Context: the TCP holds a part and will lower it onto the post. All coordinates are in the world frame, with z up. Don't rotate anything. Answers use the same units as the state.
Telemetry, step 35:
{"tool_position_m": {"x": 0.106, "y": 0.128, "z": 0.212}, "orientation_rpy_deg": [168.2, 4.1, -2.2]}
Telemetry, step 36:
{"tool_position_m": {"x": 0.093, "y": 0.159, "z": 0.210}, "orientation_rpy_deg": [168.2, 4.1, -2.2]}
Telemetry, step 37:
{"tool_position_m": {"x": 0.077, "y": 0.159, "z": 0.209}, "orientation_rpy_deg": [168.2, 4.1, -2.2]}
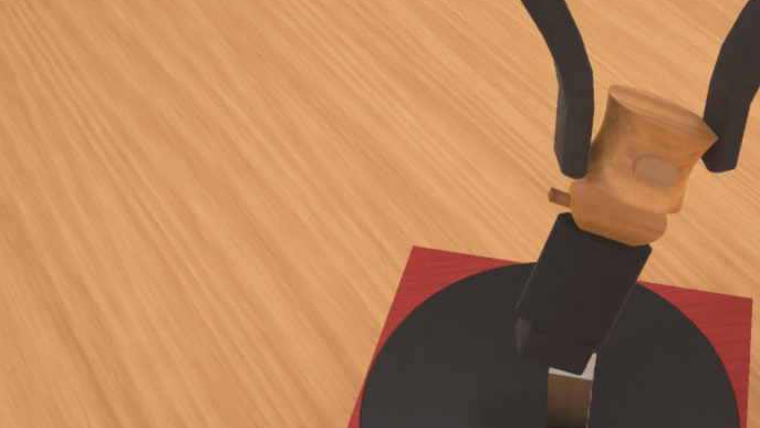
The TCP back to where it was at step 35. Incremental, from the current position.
{"x": 0.029, "y": -0.031, "z": 0.003}
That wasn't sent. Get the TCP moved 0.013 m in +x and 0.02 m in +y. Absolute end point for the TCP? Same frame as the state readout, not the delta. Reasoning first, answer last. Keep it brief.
Now at {"x": 0.077, "y": 0.159, "z": 0.209}
Move by {"x": 0.013, "y": 0.020, "z": 0.000}
x: 0.077 + 0.013 = 0.090
y: 0.159 + 0.020 = 0.179
z: 0.209 + 0.000 = 0.209
Answer: {"x": 0.090, "y": 0.179, "z": 0.209}
